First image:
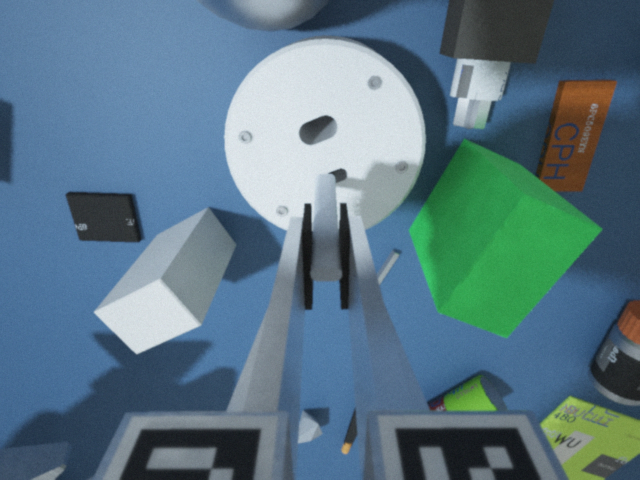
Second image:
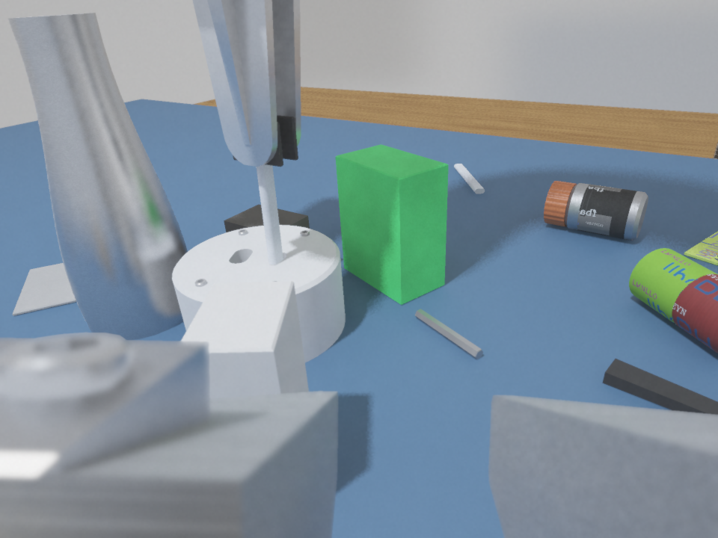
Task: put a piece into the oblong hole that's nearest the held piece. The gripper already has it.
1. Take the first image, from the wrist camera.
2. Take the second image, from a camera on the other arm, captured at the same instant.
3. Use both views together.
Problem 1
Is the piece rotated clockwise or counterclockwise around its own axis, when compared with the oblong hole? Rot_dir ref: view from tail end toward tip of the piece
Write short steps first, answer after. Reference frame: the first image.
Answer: Across its tip, its midline runs from (315, 179) to (335, 178)
Matched to the oblong hole, that would run from (316, 182) to (334, 175)
So it's rolled about 21° clockwise
=> Clockwise
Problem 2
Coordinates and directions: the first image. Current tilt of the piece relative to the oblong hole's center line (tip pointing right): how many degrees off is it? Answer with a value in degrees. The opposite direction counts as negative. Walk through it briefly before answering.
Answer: Tip at (325, 179)
50 mm back along its center line: (326, 248)
If it were straight, that would be at (321, 246)
The difference has a component of 4.6 px right
At about 3.84 px/mm, that's 4.6 / 3.84 = 1.2 mm
Its tail end leans asin(1.2 / 50) = 1° that way, so its tip points left
=> -1
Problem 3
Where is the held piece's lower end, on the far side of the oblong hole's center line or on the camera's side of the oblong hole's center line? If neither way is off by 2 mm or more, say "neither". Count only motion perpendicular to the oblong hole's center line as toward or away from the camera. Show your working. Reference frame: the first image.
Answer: The first image: tip at (325, 179), oblong hole at (336, 176)
The second image: tip at (276, 261), oblong hole at (280, 256)
Let g be the gap along the axis, d the offset away from the first image's camera, and s the offset to the right in the first image
s ≈ -4.2 mm
In the first image it looks 0.9 mm out along the axis: 0.34 g + 0.94 d + 0.04 s = 0.9
In the second image it looks -1.5 mm out along the axis: 0.89 g - 0.3 d + 0.33 s = -1.5
Solving: g = 0.2 mm, d = 1.1 mm
=> neither
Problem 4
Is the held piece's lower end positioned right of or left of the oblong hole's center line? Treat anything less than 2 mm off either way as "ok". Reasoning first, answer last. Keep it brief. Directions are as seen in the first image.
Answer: Tip at (325, 179), oblong hole at (336, 176)
Gap along the axis ≈ 0.2 mm
Pushed straight in, it lands at (325, 178)
Its miss has a component of 11.4 px left
Scale that way ≈ 2.71 px/mm
Offset = 11.4 / 2.71 = 4.2 mm
=> Left
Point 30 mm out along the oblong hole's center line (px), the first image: (337, 210)
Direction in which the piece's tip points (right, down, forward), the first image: [0.01, -0.49, 0.87]
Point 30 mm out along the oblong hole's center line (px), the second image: (270, 191)
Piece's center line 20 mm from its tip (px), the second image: (270, 217)
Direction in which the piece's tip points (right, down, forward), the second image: [0.03, 0.88, 0.47]
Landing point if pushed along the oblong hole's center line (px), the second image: (276, 261)
